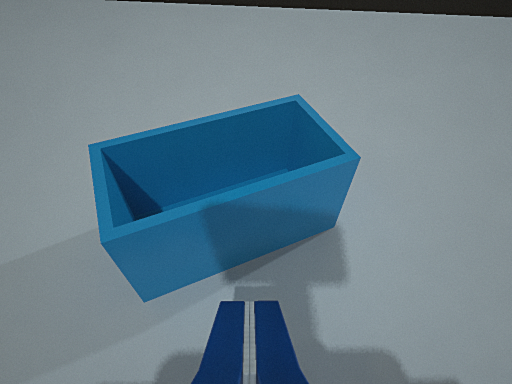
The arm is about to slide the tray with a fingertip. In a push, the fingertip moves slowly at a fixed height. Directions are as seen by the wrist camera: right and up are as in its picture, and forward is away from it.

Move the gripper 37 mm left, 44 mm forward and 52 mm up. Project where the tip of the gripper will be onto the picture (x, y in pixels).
(171, 171)

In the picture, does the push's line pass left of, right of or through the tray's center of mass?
Left of it

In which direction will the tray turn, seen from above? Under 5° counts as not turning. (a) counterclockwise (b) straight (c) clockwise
c
